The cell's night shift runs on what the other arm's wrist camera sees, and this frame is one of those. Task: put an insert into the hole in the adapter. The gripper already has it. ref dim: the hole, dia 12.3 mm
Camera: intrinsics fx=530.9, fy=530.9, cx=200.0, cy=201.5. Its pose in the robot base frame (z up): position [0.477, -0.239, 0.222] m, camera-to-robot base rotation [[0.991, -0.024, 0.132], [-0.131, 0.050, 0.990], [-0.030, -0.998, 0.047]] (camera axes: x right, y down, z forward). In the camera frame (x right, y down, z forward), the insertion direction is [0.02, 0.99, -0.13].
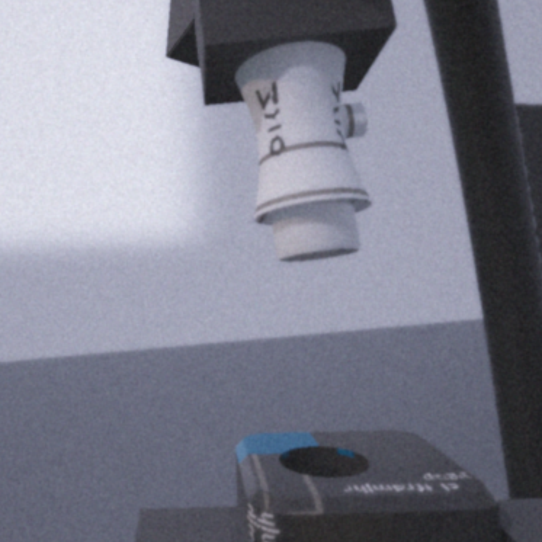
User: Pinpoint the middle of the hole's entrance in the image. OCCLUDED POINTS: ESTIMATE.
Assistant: [323, 460]
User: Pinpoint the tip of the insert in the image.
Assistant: [318, 255]
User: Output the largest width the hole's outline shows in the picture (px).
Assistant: 91 px
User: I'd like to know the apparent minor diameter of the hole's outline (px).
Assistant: 31 px
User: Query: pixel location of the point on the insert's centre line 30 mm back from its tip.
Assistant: [288, 64]
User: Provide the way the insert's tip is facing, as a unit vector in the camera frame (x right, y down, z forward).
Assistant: [0.10, 0.97, -0.23]
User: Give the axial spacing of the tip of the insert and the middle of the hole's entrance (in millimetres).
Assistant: 28.3 mm
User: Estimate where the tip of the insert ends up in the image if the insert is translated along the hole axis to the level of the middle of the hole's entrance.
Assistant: [328, 466]
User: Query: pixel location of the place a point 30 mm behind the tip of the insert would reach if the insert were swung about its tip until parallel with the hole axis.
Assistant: [309, 53]
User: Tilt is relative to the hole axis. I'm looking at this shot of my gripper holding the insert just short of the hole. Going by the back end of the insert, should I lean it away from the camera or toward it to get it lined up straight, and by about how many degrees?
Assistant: Toward the camera, 5°
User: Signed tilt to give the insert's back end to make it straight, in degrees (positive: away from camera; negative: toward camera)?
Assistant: -5°
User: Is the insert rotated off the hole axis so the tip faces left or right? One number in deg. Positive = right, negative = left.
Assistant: +6
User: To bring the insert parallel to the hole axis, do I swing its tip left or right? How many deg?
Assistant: Left, 6 deg
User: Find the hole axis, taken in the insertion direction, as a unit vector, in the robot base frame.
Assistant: [-0.02, -0.08, -1.00]
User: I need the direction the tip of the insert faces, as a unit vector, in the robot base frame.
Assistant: [0.05, -0.20, -0.98]
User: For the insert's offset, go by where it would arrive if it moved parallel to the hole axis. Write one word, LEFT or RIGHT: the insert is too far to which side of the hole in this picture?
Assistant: RIGHT
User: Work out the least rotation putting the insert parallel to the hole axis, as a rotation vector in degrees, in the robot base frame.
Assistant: [7, 4, 0]
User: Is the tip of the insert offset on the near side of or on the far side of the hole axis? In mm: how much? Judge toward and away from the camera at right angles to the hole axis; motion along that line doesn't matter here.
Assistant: Near side, 2.1 mm
